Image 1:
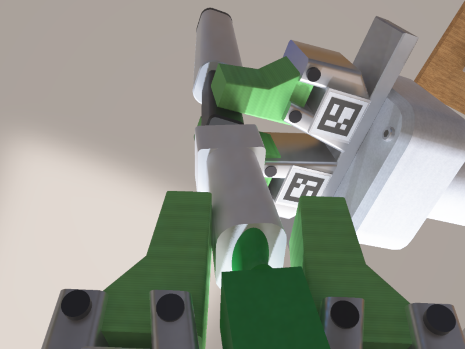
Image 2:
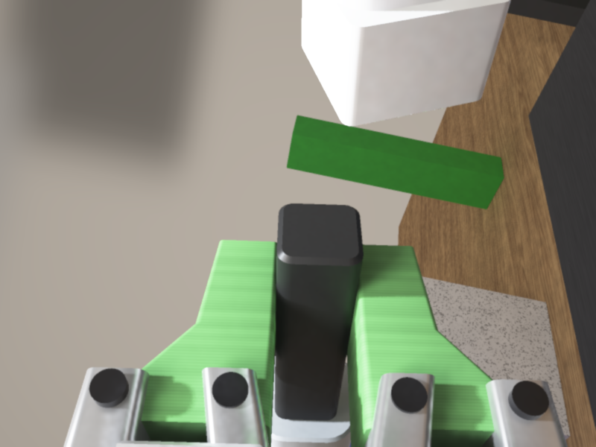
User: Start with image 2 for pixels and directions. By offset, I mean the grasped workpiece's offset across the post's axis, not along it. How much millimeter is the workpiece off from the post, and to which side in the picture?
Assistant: 6.0 mm to the right
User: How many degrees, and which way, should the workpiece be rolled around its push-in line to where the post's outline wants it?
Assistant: 17.4° clockwise.
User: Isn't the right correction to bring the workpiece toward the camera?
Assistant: Yes
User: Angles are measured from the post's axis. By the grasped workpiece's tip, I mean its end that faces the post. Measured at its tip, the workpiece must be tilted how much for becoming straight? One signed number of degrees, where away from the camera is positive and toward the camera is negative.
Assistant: -5.8°
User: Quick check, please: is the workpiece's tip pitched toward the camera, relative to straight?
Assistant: No
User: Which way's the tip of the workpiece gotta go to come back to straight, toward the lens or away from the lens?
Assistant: Toward
